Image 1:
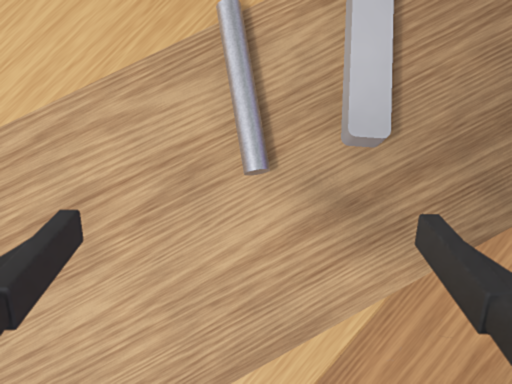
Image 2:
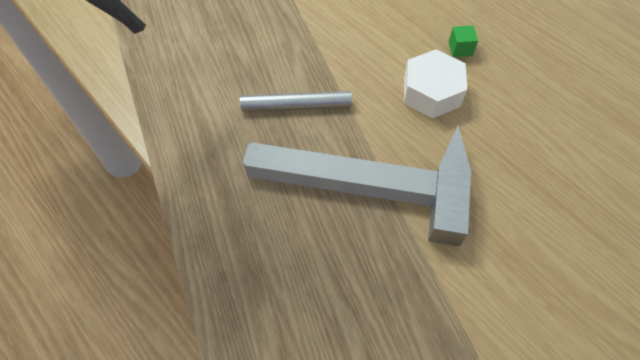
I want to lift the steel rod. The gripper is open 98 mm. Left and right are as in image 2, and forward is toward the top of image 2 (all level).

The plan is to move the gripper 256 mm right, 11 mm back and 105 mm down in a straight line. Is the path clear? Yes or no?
Yes
